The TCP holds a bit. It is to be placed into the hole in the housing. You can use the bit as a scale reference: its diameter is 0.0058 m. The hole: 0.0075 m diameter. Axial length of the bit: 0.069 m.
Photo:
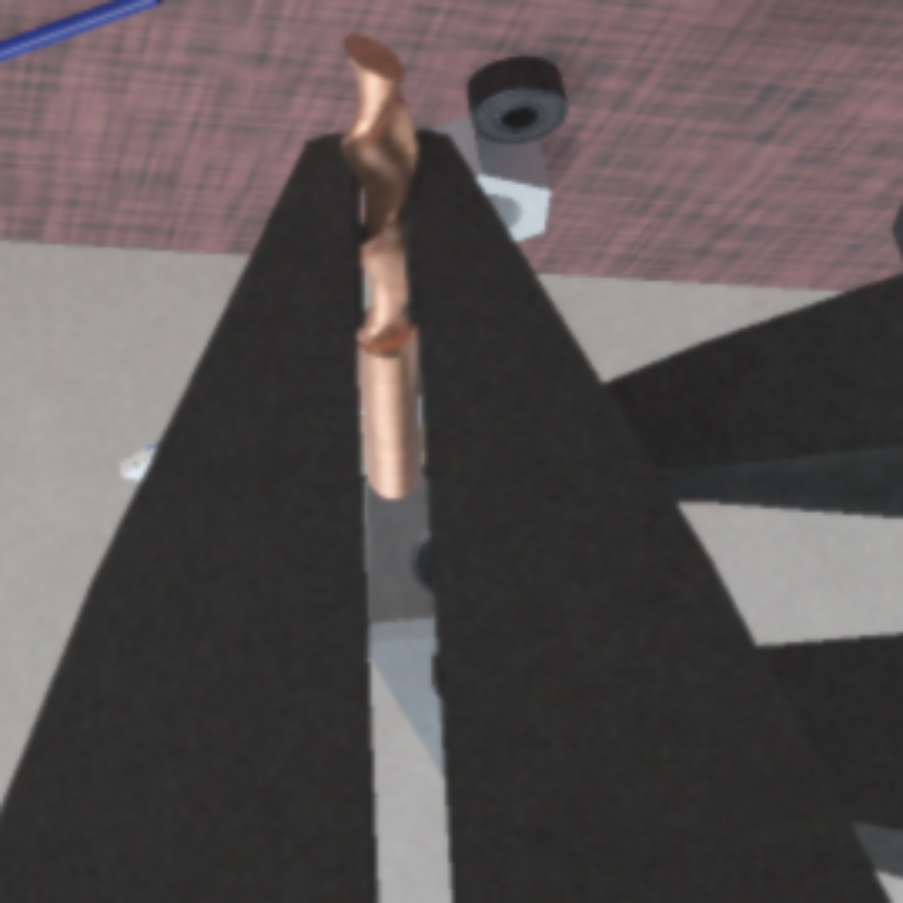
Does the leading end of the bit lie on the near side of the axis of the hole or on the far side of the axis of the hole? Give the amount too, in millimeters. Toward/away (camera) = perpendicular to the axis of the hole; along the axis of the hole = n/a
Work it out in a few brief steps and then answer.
Leading end at (394, 474), hole at (447, 558)
Gap along the axis ≈ 19.1 mm
Pushed straight in, it lands at (427, 547)
Its miss has a component of 18.4 px to the far side
Scale that way ≈ 8.28 px/mm
Offset = 18.4 / 8.28 = 2.2 mm
=> Far side, 2.2 mm
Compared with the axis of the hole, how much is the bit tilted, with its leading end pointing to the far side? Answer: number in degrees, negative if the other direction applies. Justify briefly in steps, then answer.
Leading end at (394, 474)
50 mm back along its center line: (381, 208)
If it were straight, that would be at (270, 204)
The difference has a component of 44.0 px to the near side
At about 9.55 px/mm, that's 44.0 / 9.55 = 4.6 mm
Its tail end leans asin(4.6 / 50) = 5° that way, so its leading end points to the far side
=> 5
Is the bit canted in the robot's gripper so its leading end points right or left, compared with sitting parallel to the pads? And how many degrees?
0°
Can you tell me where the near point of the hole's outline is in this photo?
(460, 587)
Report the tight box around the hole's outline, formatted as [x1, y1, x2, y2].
[415, 527, 479, 590]
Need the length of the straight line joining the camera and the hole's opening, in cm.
17.7 cm
